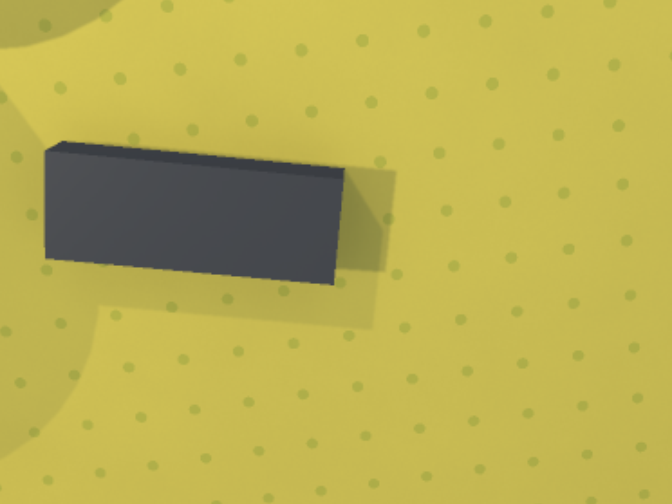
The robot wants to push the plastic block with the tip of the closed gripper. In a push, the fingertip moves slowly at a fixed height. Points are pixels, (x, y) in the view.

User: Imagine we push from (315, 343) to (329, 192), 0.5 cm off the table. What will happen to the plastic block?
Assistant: It slides, and turns counterclockwise by about 35° (seen from above).
